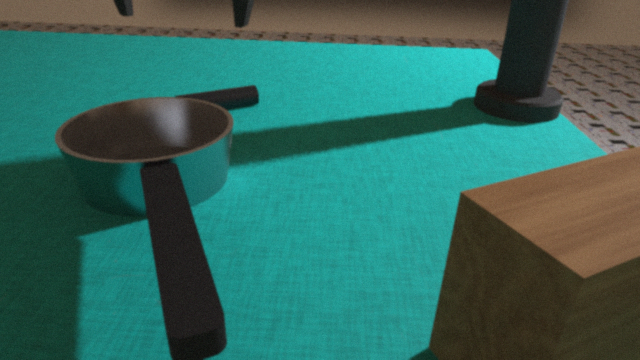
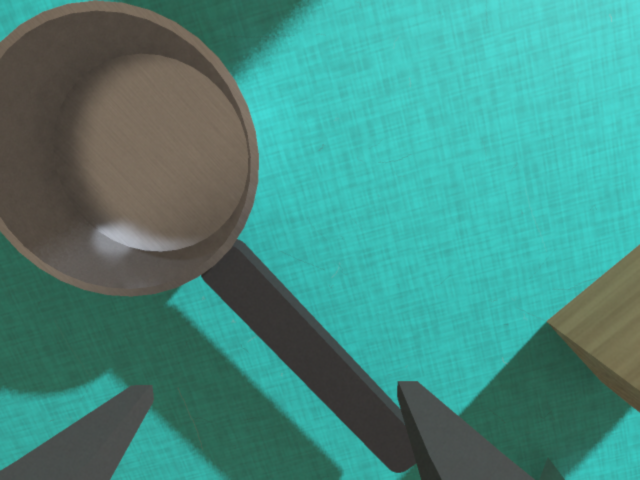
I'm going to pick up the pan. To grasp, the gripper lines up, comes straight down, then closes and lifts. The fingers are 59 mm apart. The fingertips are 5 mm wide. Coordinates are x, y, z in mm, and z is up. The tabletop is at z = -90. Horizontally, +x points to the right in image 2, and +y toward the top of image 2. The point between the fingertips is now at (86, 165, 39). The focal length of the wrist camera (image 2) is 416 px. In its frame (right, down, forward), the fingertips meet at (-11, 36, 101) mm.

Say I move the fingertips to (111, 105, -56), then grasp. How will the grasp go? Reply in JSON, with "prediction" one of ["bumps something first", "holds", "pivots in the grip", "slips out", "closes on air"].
{"prediction": "pivots in the grip"}

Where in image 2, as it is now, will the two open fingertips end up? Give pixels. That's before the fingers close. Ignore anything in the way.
(287, 391) and (405, 389)

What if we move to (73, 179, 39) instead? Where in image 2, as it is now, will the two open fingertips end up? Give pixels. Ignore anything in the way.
(91, 338) and (344, 334)

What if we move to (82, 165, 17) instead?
(169, 348) and (370, 345)

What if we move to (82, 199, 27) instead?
(144, 243) and (376, 241)

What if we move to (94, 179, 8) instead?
(215, 291) and (406, 289)
